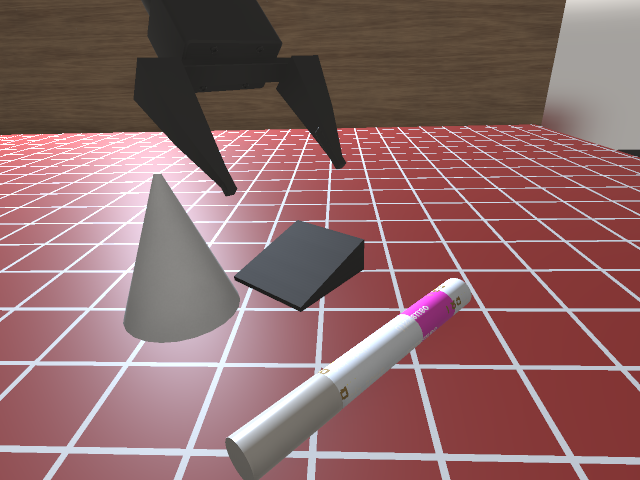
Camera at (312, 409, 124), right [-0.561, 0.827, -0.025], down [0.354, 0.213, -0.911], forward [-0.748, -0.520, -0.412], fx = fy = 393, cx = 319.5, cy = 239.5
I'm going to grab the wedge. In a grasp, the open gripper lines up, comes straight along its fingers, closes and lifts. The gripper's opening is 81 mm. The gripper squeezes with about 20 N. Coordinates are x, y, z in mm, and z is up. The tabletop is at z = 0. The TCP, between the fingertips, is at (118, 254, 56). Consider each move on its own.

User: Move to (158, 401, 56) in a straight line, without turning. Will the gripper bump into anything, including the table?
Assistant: No.

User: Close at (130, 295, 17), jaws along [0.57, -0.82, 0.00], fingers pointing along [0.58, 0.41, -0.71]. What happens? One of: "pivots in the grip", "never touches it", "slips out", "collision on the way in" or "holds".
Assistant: slips out
